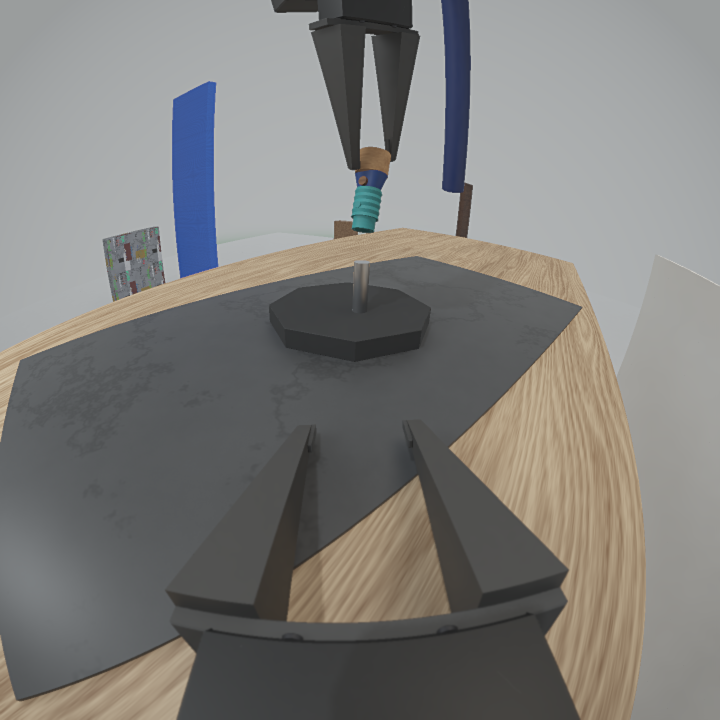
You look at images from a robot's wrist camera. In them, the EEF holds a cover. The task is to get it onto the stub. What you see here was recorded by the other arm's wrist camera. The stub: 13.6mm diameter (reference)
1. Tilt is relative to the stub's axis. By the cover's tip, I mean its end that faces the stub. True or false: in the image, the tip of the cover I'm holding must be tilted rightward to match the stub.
True
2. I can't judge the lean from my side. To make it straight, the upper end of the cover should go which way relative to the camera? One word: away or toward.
toward
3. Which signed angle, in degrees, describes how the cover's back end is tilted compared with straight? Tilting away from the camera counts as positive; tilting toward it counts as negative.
+20°
